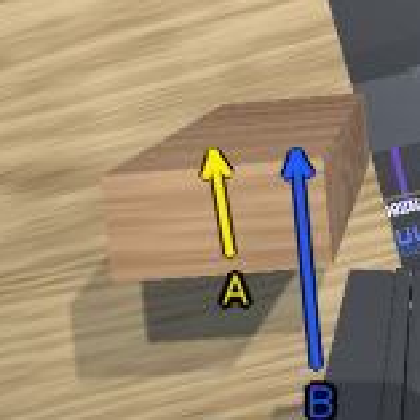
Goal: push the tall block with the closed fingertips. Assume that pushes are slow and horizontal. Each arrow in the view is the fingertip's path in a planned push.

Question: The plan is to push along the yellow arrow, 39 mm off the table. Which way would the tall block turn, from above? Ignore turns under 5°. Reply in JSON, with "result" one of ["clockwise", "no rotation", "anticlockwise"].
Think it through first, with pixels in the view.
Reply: The push goes from (229, 252) to (213, 152).
In the view, it goes mostly up.
The center of mass is at (265, 166). Projected to the push's height, it's at (276, 155).
The push's line passes left of the center of mass.
Pushing up, left of the center of mass, turns it clockwise.
Answer: {"result": "clockwise"}
